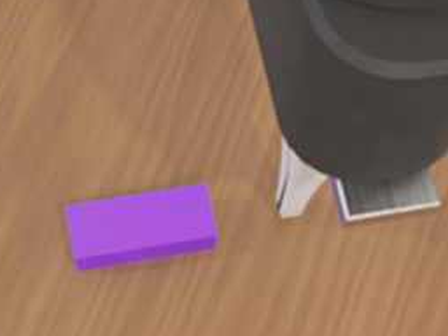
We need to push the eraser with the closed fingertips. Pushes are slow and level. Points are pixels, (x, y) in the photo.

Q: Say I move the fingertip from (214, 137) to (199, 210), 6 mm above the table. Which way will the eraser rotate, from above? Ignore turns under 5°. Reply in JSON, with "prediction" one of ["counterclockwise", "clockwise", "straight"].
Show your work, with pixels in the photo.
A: In the photo, it goes mostly down.
The center of mass is at (141, 227).
The push's line passes right of the center of mass.
Pushing down, right of the center of mass, turns it clockwise.
Answer: {"prediction": "clockwise"}
